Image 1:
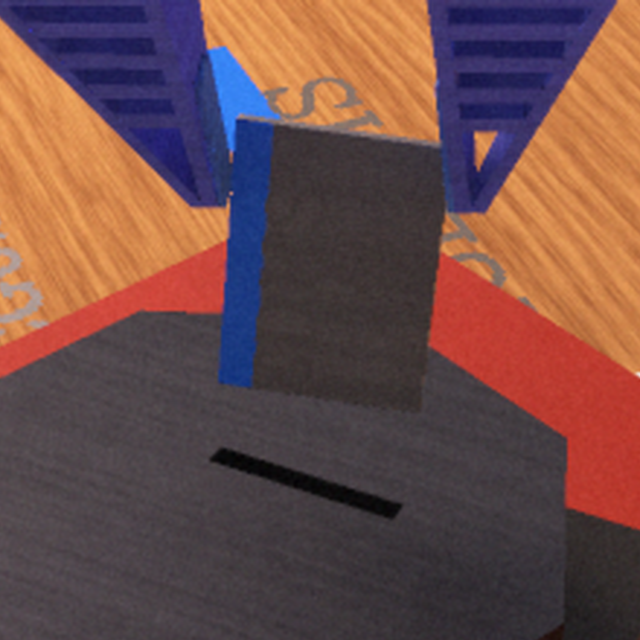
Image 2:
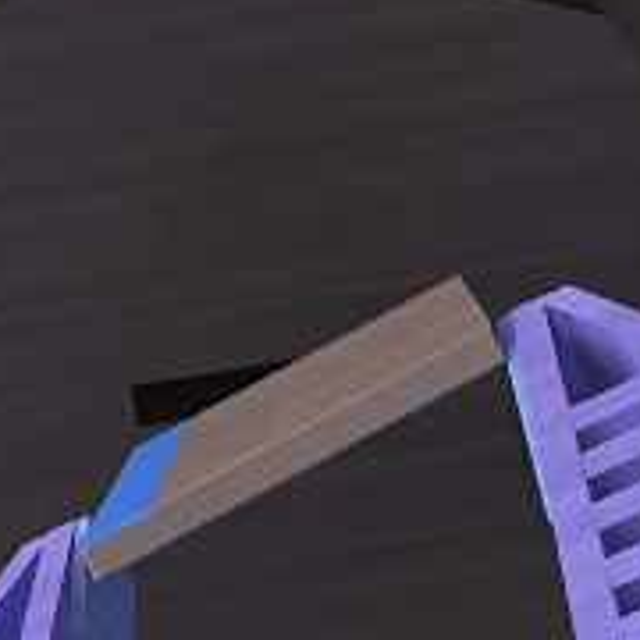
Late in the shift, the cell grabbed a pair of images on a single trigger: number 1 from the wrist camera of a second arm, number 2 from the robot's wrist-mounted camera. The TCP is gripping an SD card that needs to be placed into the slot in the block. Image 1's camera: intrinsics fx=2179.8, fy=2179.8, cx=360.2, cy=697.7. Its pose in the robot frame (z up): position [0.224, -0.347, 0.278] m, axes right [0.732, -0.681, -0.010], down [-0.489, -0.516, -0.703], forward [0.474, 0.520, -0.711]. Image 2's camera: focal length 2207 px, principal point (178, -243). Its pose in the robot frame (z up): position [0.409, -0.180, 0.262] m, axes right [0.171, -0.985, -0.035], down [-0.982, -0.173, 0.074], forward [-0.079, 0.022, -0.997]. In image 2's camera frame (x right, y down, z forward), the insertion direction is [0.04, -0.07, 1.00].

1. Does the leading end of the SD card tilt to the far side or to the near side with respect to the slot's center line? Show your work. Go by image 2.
Leading end at (304, 375)
30 mm back along its center line: (295, 447)
If it were straight, that would be at (316, 580)
The difference has a component of 127.3 px to the near side
At about 18.73 px/mm, that's 127.3 / 18.73 = 6.8 mm
Its back end leans asin(6.8 / 30) = 13° that way, so its leading end points to the far side
Answer: far side

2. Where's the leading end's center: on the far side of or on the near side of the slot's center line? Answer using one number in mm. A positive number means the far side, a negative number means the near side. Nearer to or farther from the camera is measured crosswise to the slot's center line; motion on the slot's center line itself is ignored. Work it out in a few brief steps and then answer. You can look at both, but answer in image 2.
Image 2: leading end at (304, 375), slot at (308, 378)
Image 1: leading end at (319, 395), slot at (305, 482)
Let g be the gap along the axis, d the offset away from image 2's camera, and s the offset to the right in image 2
s ≈ -0.3 mm
In image 2 it looks -0.2 mm out along the axis: 0.34 g + 0.94 d = -0.2
In image 1 it looks 10.2 mm out along the axis: 0.77 g - 0.52 d - 0.37 s = 10.2
Solving: g = 10.4 mm, d = -4.0 mm
Answer: -4.0

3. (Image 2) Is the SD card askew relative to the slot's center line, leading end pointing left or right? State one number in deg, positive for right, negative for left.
1

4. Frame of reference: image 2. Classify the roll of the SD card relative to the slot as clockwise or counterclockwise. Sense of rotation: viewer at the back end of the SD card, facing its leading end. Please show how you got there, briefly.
Across its leading end, its midline runs from (142, 462) to (465, 288)
Matched to the slot, that would run from (124, 405) to (485, 345)
So it's rolled about 18° counterclockwise
Answer: counterclockwise

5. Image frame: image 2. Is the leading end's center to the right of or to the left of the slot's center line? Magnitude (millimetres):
left, 0.3 mm
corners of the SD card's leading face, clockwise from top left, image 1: (221, 376), (421, 406), (419, 414), (217, 384)
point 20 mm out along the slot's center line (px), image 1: (300, 346)
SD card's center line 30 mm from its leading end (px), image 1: (343, 148)
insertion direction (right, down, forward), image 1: [0.01, 0.70, 0.71]
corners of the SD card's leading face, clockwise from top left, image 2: (135, 447), (458, 273), (473, 303), (150, 477)
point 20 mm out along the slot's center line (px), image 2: (316, 494)
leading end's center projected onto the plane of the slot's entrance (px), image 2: (301, 323)
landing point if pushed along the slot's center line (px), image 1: (321, 464)

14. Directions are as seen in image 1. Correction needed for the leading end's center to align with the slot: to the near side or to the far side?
near side

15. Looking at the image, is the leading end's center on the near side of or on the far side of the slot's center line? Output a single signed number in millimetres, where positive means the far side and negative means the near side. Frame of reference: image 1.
3.4

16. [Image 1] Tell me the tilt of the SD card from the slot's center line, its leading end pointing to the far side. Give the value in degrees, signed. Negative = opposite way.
-11

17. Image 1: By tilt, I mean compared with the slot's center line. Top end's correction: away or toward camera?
toward
